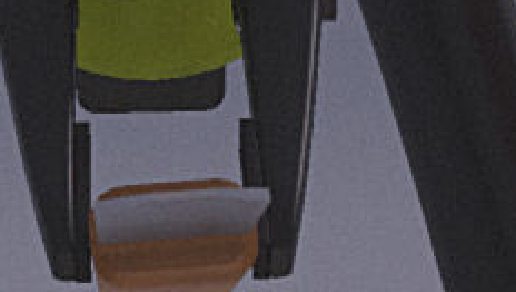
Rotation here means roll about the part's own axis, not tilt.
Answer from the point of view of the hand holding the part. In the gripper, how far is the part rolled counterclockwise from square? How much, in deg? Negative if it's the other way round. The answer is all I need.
-3.3
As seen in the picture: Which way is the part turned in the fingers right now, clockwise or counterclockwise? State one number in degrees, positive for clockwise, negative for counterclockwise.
-3.3
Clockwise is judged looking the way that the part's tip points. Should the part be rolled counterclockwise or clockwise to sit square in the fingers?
Counterclockwise
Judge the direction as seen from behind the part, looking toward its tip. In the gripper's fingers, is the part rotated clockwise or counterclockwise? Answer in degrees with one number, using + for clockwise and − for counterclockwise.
3.3
